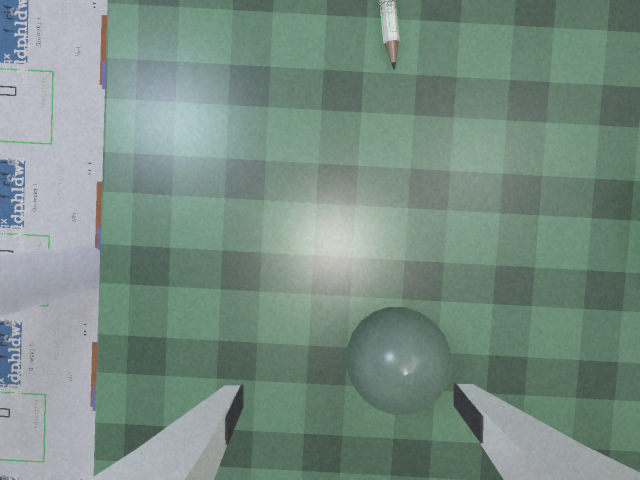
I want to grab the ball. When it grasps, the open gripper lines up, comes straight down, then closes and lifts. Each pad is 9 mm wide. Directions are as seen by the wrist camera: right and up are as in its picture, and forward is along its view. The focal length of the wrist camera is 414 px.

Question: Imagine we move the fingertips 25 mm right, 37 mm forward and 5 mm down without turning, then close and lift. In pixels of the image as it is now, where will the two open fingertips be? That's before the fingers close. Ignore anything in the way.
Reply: [313, 375] and [482, 374]

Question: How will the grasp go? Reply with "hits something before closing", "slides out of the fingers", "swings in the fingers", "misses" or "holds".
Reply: holds

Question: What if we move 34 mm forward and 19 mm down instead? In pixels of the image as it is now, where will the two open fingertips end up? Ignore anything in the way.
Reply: [256, 408] and [428, 407]

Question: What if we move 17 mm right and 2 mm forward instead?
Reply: [289, 393] and [495, 391]
